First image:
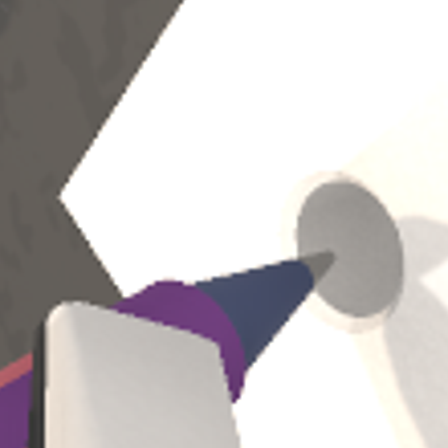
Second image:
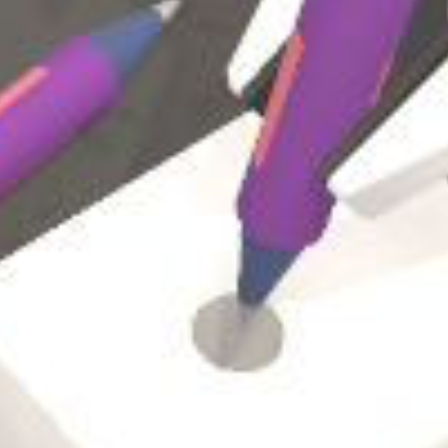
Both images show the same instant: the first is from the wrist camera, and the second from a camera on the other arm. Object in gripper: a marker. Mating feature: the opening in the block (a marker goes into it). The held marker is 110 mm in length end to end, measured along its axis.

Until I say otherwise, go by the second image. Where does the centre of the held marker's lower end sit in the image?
(241, 323)

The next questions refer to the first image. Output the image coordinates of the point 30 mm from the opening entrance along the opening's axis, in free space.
(95, 337)

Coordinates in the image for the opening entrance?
(339, 252)

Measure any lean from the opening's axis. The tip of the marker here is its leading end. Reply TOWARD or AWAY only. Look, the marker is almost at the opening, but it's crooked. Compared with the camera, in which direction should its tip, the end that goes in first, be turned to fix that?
TOWARD

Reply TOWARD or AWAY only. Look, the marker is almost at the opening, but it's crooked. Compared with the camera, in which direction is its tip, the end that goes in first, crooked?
AWAY

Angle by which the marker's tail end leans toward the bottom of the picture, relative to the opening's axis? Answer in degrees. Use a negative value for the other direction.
9

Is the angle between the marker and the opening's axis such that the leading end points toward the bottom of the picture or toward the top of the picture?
up

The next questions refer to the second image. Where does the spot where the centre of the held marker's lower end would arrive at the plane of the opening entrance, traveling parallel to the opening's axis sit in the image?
(240, 328)

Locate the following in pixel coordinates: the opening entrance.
(239, 327)

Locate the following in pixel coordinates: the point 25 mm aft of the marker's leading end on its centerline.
(288, 194)

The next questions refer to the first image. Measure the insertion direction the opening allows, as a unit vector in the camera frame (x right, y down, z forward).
[0.75, -0.23, 0.62]

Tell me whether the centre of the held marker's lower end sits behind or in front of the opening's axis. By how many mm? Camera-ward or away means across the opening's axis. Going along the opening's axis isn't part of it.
0.2 mm behind

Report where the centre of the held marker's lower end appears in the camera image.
(330, 256)

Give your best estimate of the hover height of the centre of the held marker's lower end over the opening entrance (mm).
1.1

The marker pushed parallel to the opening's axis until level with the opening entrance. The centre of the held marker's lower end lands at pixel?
(338, 253)

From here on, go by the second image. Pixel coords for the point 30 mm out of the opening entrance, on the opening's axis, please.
(268, 189)

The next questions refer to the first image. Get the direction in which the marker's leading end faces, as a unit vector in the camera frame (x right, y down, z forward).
[0.65, -0.35, 0.68]

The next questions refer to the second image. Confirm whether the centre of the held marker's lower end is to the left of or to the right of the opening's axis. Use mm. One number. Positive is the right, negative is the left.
0.2
